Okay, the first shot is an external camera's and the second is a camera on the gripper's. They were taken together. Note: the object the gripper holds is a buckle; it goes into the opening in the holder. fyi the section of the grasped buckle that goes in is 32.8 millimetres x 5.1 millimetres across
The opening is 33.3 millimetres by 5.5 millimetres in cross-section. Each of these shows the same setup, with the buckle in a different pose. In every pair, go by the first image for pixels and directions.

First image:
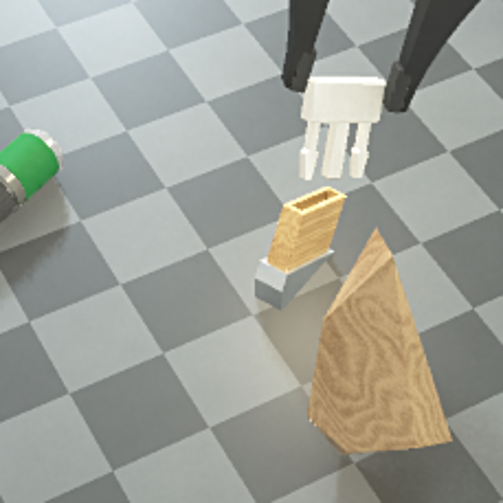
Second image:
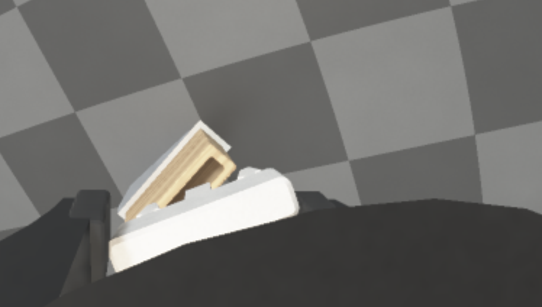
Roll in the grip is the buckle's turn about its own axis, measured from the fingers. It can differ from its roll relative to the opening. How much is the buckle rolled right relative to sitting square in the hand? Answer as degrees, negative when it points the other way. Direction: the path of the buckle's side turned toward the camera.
21.9

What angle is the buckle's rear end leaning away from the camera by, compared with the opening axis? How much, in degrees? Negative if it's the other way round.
5.8

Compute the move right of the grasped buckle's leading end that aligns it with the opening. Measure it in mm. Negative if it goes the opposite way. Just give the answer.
-3.2

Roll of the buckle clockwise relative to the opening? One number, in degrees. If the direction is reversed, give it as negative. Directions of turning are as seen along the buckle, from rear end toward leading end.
27.7

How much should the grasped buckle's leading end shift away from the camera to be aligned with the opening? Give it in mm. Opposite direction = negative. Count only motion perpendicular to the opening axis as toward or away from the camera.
-7.0

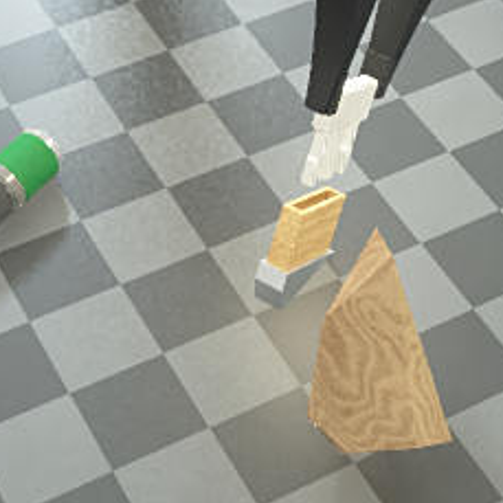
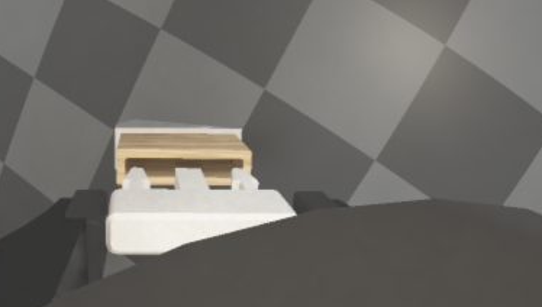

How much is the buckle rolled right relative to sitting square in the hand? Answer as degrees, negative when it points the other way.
0.0

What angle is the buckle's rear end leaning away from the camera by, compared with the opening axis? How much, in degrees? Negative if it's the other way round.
0.0

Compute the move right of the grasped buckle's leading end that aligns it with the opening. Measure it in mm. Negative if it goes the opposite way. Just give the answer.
0.0

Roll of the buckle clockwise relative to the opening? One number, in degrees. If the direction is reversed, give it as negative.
0.0

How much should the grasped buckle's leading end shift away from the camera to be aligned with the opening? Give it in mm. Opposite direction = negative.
0.0

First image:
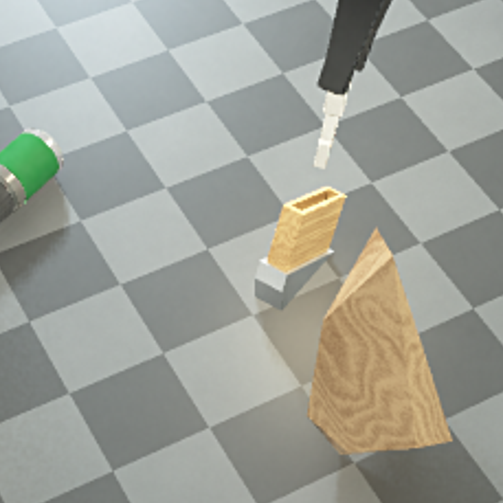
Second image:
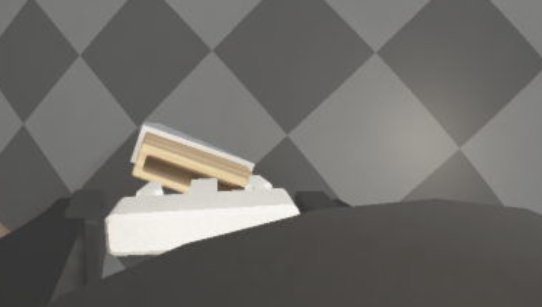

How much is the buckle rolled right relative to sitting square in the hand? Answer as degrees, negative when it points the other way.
5.2

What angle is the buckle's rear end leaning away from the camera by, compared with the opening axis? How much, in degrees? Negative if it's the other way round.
-4.4

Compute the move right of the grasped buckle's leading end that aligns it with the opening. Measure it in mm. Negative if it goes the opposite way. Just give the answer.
2.7

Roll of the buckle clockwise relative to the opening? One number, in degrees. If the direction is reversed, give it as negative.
-23.8

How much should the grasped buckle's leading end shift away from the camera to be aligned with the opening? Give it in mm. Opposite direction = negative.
-1.2

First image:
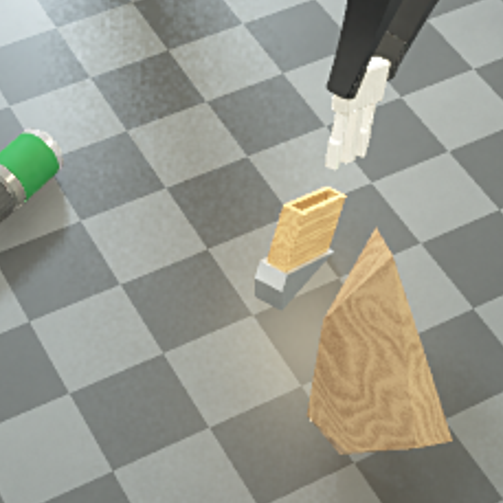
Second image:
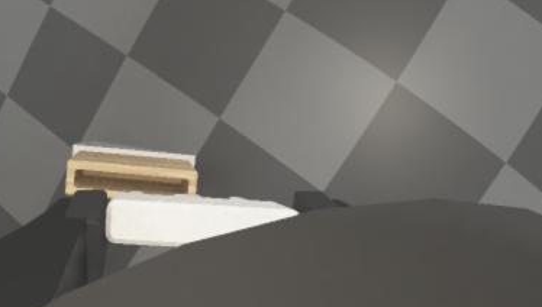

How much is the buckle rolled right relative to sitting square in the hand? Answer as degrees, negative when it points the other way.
-3.2

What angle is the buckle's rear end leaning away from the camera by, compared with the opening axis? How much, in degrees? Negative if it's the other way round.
2.1

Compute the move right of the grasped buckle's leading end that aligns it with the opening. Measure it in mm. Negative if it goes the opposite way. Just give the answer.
-7.1

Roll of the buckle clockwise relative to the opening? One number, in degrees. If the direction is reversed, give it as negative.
-1.8

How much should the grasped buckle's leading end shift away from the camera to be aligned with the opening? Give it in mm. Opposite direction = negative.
-13.0
